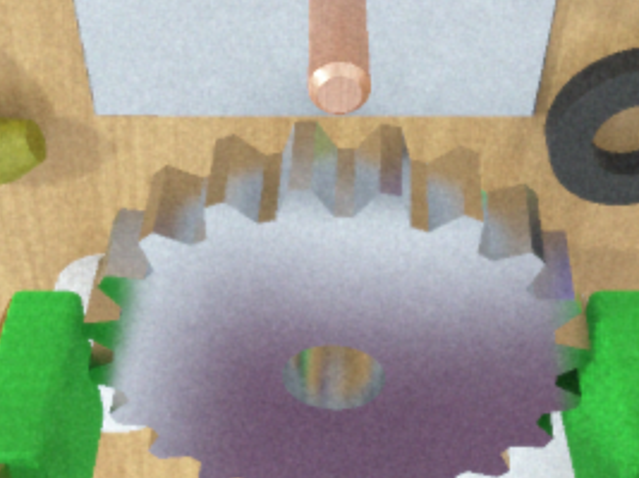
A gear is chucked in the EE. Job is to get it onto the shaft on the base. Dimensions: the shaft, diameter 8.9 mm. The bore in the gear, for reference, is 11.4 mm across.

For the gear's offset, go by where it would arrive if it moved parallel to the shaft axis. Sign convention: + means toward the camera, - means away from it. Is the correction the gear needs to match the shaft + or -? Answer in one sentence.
The correction is -.
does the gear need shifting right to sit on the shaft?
yes
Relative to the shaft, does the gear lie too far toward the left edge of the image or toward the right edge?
It lies too far toward the left edge.
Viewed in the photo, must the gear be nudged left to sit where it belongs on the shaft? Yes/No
No
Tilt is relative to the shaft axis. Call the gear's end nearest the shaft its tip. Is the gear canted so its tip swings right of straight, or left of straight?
Right
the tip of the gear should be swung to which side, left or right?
left
